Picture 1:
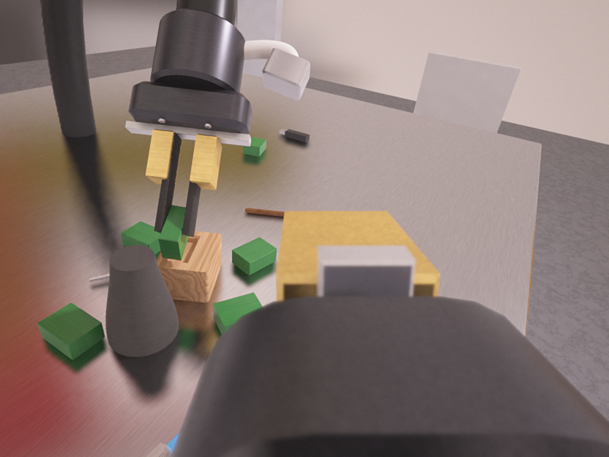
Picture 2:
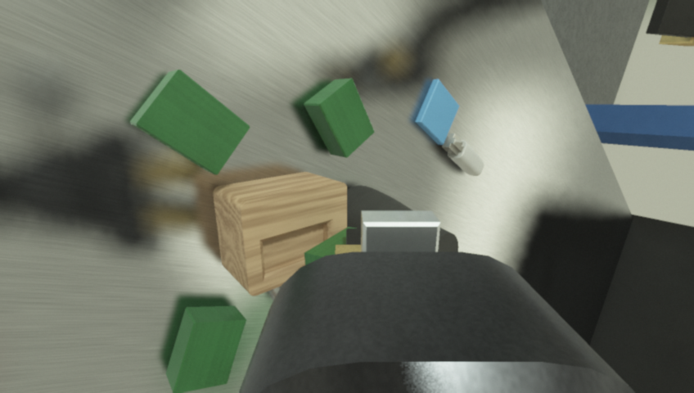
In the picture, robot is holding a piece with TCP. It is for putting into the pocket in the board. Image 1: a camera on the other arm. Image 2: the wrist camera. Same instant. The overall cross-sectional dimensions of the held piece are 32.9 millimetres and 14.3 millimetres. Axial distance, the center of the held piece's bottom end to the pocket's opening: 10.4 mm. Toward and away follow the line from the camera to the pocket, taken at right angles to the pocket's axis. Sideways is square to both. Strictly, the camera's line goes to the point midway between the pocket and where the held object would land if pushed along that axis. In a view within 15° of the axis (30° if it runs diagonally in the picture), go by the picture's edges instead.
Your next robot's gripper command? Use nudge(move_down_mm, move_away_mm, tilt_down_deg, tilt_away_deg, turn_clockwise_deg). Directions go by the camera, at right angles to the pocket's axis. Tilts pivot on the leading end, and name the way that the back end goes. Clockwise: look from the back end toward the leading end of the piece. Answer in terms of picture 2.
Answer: nudge(4.4, -6.4, 15, -11, 0)

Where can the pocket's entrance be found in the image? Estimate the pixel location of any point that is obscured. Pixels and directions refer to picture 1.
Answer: [182, 247]

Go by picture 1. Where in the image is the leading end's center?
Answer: [177, 242]

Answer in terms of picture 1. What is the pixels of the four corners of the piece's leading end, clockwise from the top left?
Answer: [175, 225], [191, 228], [180, 260], [163, 257]

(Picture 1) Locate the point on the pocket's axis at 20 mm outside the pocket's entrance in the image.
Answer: [181, 227]

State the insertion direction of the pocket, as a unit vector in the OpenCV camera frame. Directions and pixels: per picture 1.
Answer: [-0.10, 0.84, 0.54]

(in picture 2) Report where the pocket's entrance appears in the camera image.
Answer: [300, 248]

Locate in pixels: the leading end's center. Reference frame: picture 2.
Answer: [328, 253]

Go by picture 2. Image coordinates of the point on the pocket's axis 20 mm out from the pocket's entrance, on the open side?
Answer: [326, 265]

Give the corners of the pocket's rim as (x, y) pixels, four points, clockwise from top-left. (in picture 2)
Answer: [264, 243], [330, 223], [330, 252], [267, 275]

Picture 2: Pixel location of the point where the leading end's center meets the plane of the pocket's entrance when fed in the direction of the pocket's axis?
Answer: [314, 245]

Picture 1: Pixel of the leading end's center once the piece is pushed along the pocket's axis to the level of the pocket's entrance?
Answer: [178, 253]

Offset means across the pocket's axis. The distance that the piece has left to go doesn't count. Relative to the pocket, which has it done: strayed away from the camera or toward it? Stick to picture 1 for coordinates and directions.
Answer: toward

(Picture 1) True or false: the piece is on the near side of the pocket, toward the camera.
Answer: True
